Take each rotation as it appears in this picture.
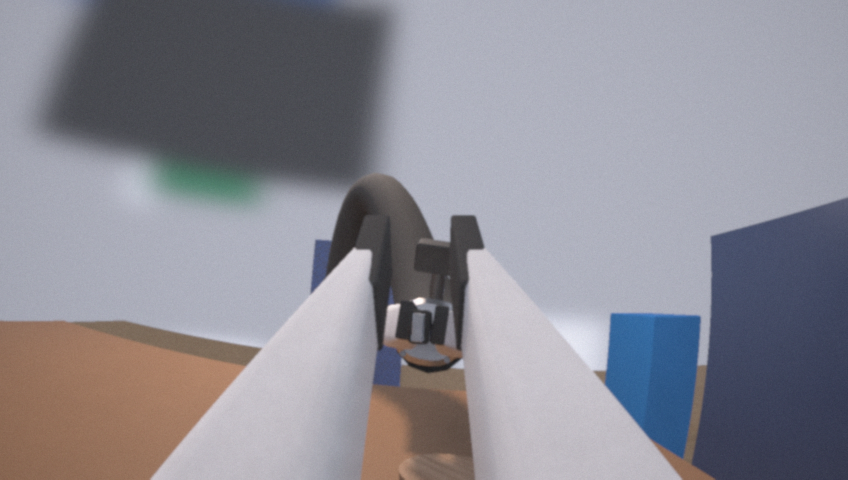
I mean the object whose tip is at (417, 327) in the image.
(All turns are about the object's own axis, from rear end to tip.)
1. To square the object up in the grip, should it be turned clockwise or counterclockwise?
clockwise
